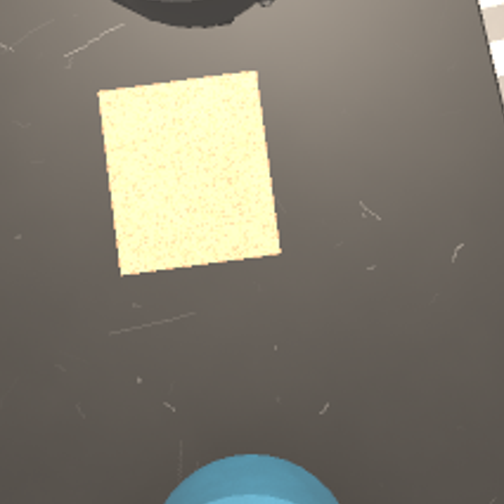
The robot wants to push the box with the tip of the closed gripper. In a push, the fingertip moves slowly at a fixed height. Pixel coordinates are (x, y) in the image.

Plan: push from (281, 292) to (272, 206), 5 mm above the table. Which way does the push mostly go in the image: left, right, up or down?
up

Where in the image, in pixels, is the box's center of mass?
(197, 168)

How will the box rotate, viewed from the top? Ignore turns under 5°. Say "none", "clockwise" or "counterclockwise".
counterclockwise
